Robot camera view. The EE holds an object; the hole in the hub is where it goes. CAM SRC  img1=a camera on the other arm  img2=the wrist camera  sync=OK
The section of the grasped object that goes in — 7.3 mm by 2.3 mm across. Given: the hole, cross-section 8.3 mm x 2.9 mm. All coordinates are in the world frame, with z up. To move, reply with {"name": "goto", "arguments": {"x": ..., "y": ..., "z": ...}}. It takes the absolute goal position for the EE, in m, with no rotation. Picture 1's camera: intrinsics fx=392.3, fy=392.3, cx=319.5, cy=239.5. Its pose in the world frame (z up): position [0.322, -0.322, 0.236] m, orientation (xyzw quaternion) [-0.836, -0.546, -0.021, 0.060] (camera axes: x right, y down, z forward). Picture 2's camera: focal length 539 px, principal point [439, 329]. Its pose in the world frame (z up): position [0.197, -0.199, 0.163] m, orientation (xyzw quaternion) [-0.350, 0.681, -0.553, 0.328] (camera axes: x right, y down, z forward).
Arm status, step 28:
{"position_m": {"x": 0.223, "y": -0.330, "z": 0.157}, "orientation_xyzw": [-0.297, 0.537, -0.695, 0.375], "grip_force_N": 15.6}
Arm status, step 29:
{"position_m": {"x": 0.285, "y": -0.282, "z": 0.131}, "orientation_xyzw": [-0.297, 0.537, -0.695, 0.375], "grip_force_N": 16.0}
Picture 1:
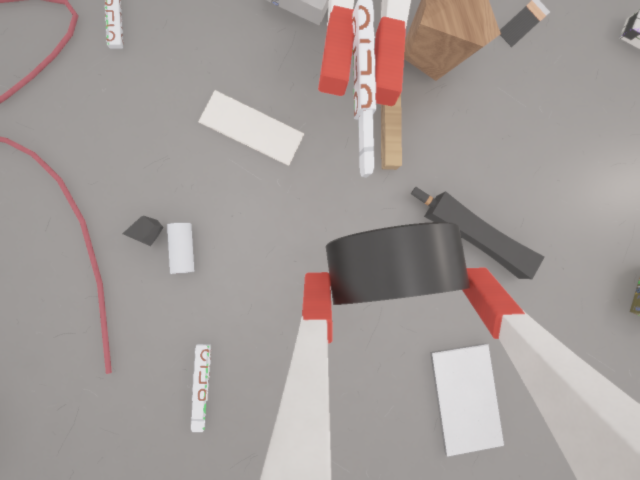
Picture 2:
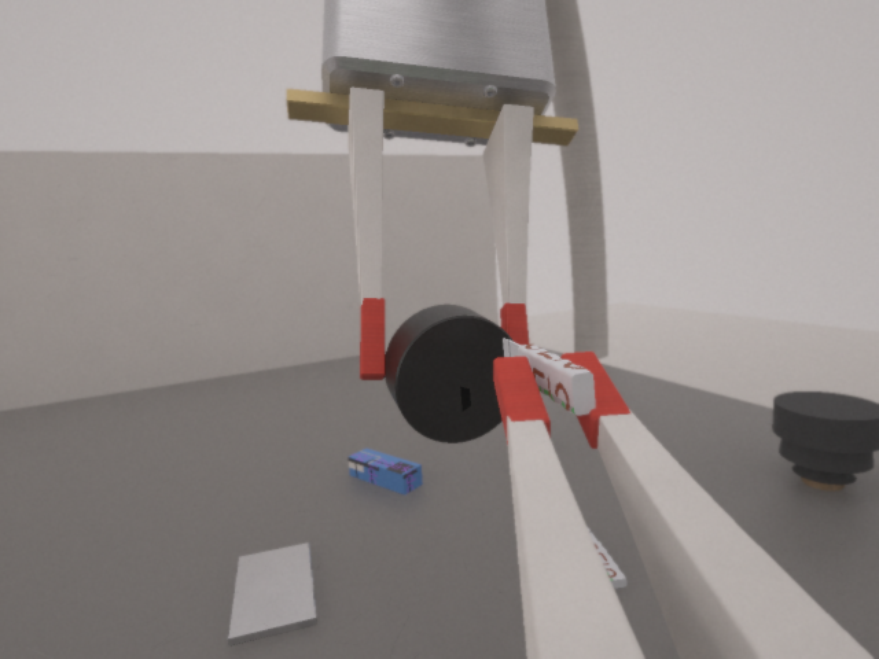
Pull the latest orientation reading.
[-0.297, 0.537, -0.695, 0.375]
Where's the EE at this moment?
{"x": 0.285, "y": -0.282, "z": 0.131}
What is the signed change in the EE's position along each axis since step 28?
{"x": 0.062, "y": 0.048, "z": -0.026}
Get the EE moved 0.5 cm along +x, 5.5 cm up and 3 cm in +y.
{"name": "goto", "arguments": {"x": 0.290, "y": -0.252, "z": 0.186}}
